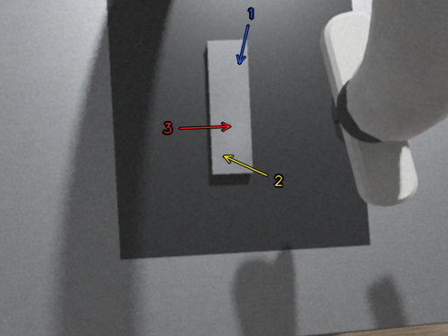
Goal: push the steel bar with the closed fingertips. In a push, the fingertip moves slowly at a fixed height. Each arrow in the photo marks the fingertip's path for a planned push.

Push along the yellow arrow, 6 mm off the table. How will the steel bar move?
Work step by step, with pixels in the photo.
The push goes from (266, 175) to (224, 156).
In the photo, it goes mostly left.
The center of mass is at (229, 107).
The push's line passes below the center of mass.
Pushing left, below the center of mass, turns it clockwise.
Answer: It slides, and turns clockwise by about 25° (seen from above).
